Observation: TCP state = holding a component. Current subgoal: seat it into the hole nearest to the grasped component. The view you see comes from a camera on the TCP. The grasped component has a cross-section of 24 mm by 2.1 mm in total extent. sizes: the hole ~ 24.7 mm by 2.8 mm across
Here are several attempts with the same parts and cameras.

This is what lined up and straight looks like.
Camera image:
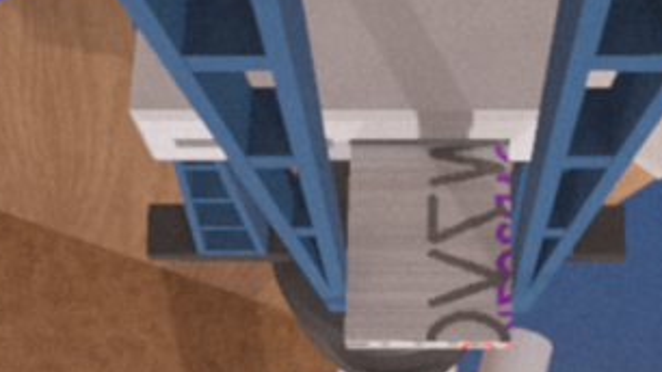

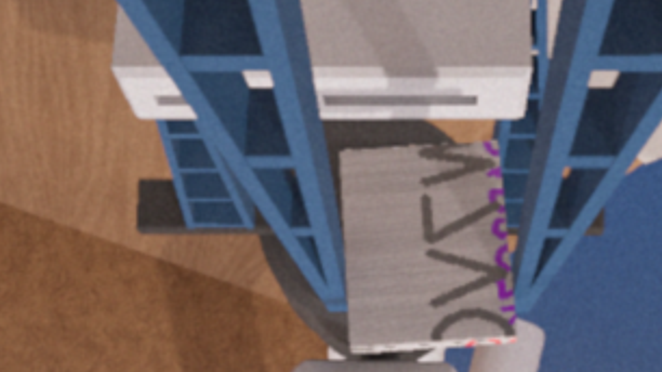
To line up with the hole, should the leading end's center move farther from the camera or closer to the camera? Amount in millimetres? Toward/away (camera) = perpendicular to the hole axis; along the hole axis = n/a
3.7 mm farther
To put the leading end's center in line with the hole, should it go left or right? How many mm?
2.9 mm left

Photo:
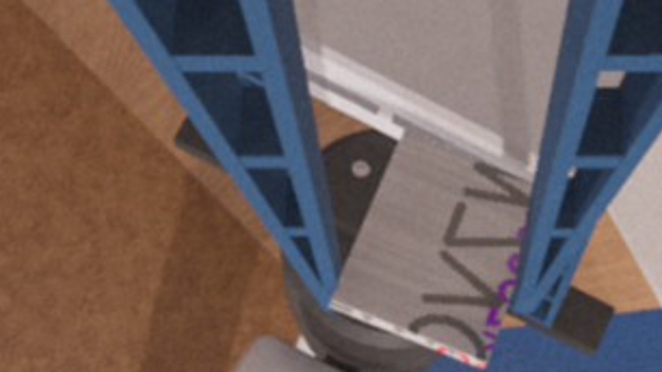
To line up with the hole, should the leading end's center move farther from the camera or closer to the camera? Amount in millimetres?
3.3 mm farther
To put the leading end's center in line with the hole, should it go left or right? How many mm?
2.5 mm left

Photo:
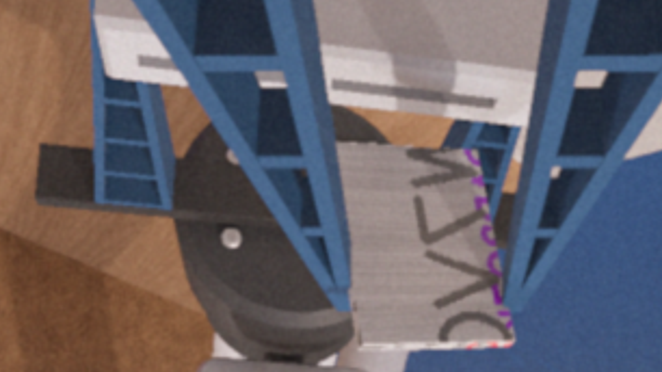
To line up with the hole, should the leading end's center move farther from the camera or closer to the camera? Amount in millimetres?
6.5 mm closer
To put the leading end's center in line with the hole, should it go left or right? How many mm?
1.7 mm right
